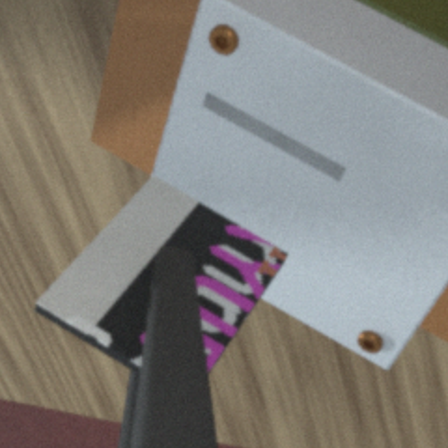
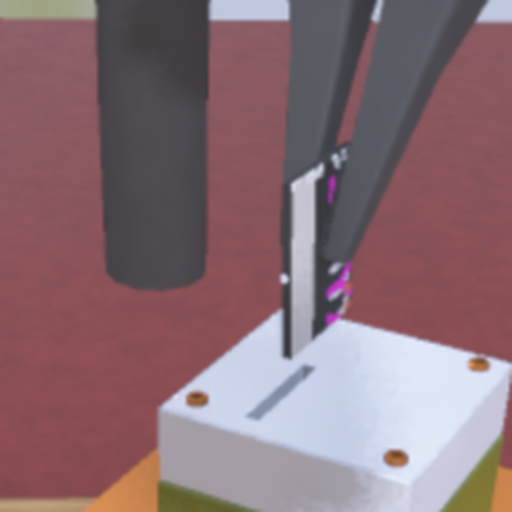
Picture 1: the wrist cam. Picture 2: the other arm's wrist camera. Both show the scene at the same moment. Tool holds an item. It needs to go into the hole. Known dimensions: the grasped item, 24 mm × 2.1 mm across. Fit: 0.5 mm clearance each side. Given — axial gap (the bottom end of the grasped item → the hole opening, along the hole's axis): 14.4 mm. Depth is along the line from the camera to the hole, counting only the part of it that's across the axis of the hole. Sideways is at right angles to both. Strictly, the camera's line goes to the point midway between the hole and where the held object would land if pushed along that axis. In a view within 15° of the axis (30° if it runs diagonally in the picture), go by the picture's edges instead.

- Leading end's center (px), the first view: (219, 218)
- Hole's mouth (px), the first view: (273, 136)
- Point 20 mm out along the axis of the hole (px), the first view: (216, 210)
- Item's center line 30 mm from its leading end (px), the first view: (119, 343)
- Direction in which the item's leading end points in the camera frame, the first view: [0.44, -0.60, 0.67]
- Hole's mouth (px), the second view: (282, 391)
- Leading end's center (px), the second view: (316, 333)
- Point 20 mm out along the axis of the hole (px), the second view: (285, 296)
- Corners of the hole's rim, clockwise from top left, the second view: (244, 416), (303, 363), (317, 367), (258, 421)
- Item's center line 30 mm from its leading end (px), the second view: (319, 173)
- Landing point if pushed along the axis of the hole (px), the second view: (312, 401)
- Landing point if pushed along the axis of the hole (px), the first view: (258, 166)

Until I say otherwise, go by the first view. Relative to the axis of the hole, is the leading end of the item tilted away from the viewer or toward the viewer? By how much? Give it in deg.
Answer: Away, 2°

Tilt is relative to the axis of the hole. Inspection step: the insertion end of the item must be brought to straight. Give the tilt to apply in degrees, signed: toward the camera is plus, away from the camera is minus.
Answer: 2°

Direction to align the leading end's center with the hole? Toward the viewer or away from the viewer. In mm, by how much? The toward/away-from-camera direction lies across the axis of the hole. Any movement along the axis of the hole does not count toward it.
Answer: Toward, 6.9 mm

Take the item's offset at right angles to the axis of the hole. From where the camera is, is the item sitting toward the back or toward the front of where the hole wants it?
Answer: back
